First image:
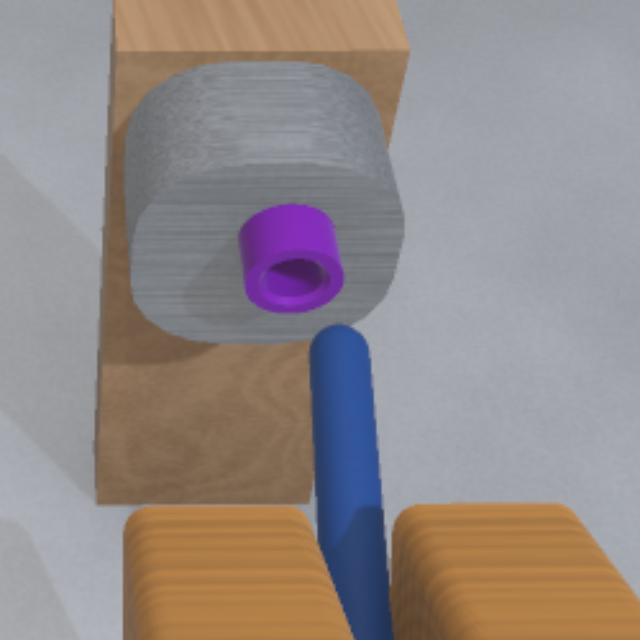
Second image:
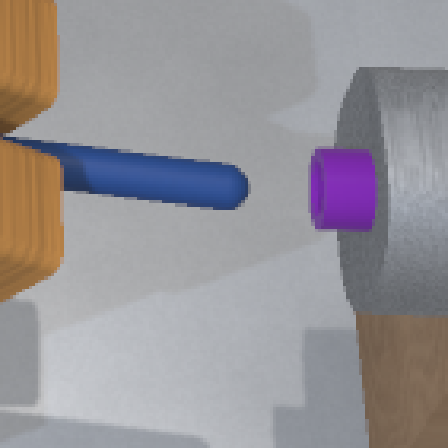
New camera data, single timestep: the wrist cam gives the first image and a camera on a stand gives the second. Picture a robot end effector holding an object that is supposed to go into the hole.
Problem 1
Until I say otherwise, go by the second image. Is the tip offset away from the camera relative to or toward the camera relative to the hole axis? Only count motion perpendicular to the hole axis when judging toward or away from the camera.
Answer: toward

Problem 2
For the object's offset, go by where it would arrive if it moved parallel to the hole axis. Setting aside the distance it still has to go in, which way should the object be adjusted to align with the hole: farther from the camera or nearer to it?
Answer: Farther

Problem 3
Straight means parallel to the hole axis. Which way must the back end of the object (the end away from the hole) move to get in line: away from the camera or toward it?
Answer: Toward it

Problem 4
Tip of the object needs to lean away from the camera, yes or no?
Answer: Yes

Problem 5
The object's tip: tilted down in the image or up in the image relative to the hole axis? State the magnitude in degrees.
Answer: 5° down

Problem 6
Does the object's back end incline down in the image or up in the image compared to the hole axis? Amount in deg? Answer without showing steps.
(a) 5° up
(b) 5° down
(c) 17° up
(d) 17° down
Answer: a
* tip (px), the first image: (337, 331)
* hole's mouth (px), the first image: (294, 282)
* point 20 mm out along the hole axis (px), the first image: (327, 479)
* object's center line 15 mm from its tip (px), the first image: (348, 489)
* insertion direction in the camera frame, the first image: [-0.01, -0.68, 0.73]
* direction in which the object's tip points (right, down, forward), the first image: [0.08, -0.68, 0.73]
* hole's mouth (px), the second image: (317, 188)
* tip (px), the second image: (248, 189)
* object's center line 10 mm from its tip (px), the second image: (154, 178)
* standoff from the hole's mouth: 8 mm
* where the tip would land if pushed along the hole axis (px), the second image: (325, 192)
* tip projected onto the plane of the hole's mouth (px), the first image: (323, 255)
